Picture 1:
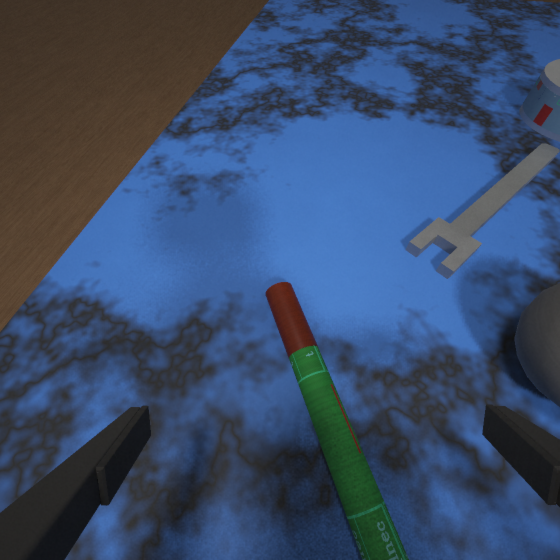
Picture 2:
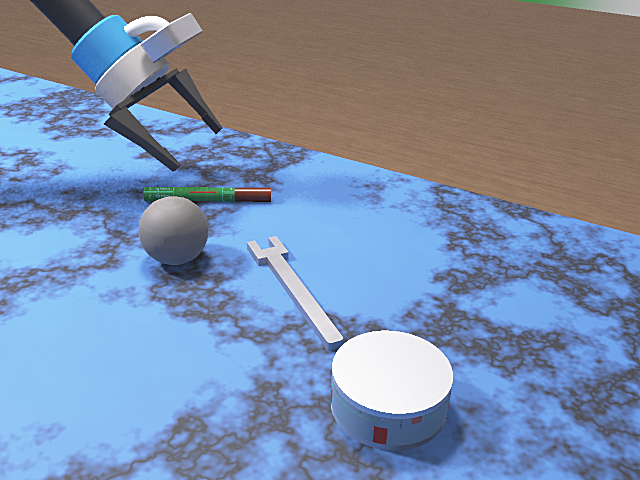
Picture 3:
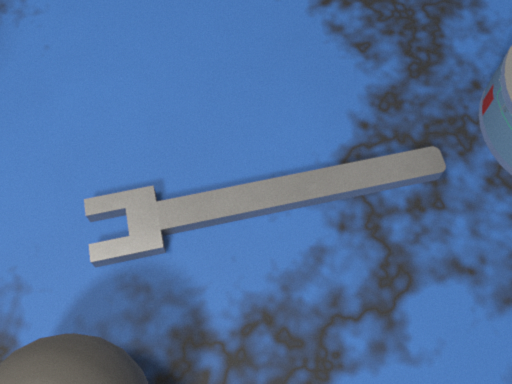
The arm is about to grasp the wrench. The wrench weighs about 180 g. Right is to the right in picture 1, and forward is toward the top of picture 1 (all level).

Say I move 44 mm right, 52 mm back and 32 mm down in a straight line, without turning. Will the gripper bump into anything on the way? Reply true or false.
false
